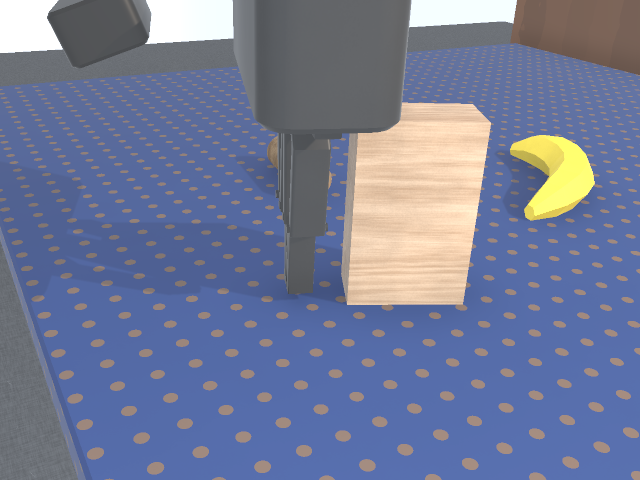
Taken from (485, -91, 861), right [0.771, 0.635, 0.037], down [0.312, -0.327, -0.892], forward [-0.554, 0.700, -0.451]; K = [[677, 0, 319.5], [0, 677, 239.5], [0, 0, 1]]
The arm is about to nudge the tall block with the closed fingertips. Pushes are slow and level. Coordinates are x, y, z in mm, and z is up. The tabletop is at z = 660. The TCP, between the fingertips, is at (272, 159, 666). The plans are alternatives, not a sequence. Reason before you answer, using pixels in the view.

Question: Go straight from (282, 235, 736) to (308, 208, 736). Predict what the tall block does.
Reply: Center of mass: (408, 206)
Path: (399, 140) to (411, 162)
The push is 76 mm up, and the edge of the base is 17 mm past the center of mass.
Tipping takes table friction over about 0.2, and most tables have more.
Answer: It starts to tip over.

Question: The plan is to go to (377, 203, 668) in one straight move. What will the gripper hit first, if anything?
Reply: Path of the gripper's tip: (298, 285) to (504, 320)
Height above the table: 6 mm to 8 mm
After 18 mm, a finger hits the tall block at (353, 215).
Answer: The tall block
